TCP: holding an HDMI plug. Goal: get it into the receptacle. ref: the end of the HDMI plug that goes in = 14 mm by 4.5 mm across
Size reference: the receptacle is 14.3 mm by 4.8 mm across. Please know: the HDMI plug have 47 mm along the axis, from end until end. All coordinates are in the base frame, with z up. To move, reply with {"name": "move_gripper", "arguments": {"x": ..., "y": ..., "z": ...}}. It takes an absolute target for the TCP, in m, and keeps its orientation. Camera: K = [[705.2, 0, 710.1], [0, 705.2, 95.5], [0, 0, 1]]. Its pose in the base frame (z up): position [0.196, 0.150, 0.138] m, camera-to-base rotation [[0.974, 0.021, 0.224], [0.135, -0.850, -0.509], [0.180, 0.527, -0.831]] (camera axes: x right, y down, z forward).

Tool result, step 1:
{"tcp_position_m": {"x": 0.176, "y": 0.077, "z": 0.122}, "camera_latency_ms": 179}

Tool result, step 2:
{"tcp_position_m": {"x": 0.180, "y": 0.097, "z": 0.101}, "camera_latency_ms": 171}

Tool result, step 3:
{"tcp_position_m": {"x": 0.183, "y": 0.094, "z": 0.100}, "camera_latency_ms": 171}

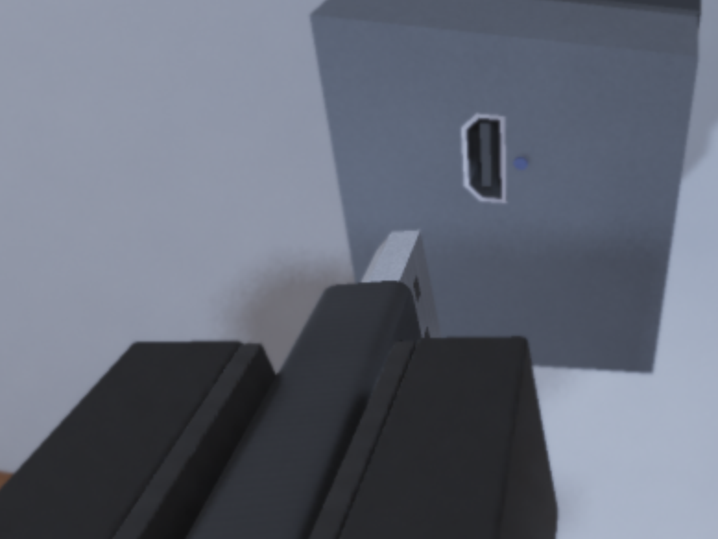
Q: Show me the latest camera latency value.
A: 171 ms
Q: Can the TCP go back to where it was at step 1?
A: {"name": "move_gripper", "arguments": {"x": 0.176, "y": 0.077, "z": 0.122}}
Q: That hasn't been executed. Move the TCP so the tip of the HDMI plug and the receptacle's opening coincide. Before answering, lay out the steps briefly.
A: Now at {"x": 0.183, "y": 0.094, "z": 0.100}
Move by {"x": 0.005, "y": -0.006, "z": -0.030}
x: 0.183 + 0.005 = 0.188
y: 0.094 - 0.006 = 0.088
z: 0.100 - 0.030 = 0.070
Answer: {"name": "move_gripper", "arguments": {"x": 0.188, "y": 0.088, "z": 0.070}}
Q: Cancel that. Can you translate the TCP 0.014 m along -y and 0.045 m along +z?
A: {"name": "move_gripper", "arguments": {"x": 0.183, "y": 0.080, "z": 0.145}}
